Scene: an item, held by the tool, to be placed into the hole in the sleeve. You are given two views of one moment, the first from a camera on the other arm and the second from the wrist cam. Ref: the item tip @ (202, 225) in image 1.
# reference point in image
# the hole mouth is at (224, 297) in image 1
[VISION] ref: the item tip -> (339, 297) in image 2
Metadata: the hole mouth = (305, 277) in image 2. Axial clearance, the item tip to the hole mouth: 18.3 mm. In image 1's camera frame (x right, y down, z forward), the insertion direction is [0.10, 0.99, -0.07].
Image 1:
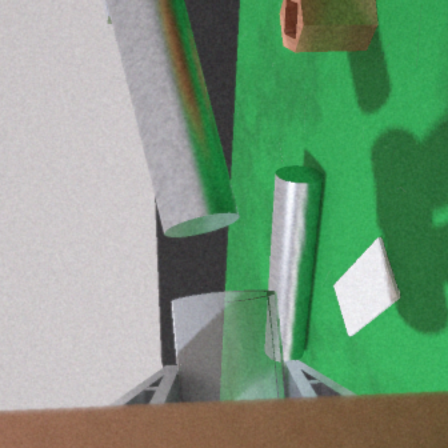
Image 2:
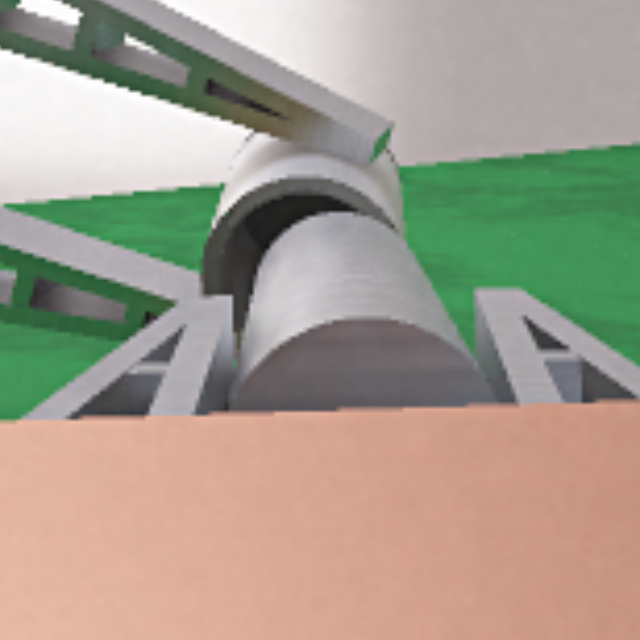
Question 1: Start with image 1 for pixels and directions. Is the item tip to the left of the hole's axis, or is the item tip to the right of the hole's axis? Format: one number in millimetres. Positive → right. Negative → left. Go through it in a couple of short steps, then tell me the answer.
Leading end at (202, 225), hole at (224, 297)
Gap along the axis ≈ 18.3 mm
Pushed straight in, it lands at (208, 300)
Its miss has a component of 15.9 px left
Scale that way ≈ 4.22 px/mm
Offset = 15.9 / 4.22 = 3.8 mm
Answer: -3.8

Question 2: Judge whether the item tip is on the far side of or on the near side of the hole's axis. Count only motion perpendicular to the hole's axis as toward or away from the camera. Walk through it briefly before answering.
Image 1: leading end at (202, 225), hole at (224, 297)
Image 2: leading end at (339, 297), hole at (305, 277)
Let g be the gap along the axis, d the offset away from image 1's camera, and s the offset to the right in image 1
s ≈ -3.8 mm
In image 1 it looks 17.9 mm out along the axis: 0.99 g - 0.1 d = 17.9
In image 2 it looks 4.0 mm across the axis (right is positive): 0.99 d - 0.14 s = 4.0
Solving: g = 18.4 mm, d = 3.5 mm
Answer: far side

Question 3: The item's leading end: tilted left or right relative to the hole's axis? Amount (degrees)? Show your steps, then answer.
Leading end at (202, 225)
50 mm back along its center line: (152, 30)
If it were straight, that would be at (184, 27)
The difference has a component of 31.3 px left
At about 4.07 px/mm, that's 31.3 / 4.07 = 7.7 mm
Its back end leans asin(7.7 / 50) = 9° that way, so its leading end points right
Answer: 9 degrees right

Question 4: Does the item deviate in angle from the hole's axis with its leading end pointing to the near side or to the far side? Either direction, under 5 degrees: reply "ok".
ok

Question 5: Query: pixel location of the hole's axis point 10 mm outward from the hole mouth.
(220, 255)

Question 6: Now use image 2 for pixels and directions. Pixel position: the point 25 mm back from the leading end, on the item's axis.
(344, 328)

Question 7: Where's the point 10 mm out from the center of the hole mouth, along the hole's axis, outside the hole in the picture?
(302, 300)

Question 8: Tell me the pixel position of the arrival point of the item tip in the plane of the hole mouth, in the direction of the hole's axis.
(341, 255)

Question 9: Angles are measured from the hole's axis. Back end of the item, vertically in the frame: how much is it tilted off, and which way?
9°, up

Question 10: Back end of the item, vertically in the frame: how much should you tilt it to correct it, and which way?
9°, down
